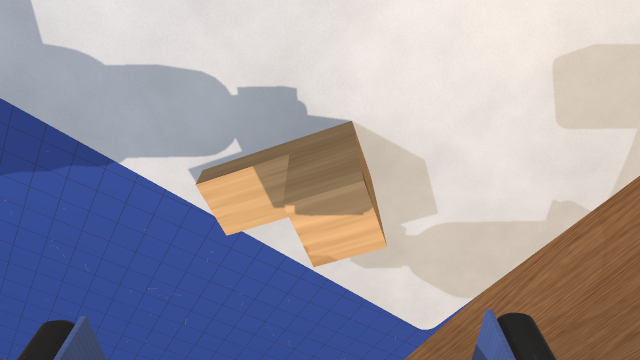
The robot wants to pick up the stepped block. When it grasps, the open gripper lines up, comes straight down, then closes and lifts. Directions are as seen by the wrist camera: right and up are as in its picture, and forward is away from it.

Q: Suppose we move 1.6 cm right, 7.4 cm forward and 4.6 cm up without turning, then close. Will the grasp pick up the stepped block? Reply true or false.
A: true

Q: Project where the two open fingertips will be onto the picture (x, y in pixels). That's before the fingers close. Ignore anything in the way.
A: [219, 182] and [449, 178]

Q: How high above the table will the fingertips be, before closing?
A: 5.1 cm

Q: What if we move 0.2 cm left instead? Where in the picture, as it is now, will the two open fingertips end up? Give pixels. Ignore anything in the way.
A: [92, 342] and [469, 336]

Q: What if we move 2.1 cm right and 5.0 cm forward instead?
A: [217, 293] and [481, 289]

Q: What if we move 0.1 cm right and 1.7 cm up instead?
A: [103, 283] and [480, 277]
